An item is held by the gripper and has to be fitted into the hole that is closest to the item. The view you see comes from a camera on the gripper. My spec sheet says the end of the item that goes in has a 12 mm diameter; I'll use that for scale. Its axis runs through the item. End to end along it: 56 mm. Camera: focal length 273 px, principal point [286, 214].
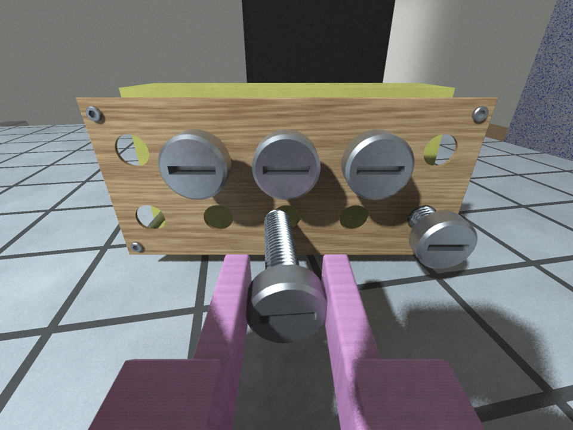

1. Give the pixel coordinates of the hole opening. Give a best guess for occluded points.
[286, 218]
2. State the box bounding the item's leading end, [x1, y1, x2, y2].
[264, 209, 289, 231]
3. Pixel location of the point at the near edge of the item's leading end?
[277, 209]
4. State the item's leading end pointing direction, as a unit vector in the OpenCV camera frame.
[-0.08, -0.46, 0.89]
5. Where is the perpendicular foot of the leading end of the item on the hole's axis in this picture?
[286, 220]
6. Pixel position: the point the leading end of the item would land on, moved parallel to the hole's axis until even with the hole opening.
[277, 218]
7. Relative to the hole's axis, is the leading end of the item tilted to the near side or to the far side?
far side
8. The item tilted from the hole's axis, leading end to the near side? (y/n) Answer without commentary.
no
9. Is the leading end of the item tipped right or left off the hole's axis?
left
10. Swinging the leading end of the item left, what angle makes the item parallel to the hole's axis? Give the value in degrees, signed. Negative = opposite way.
-5
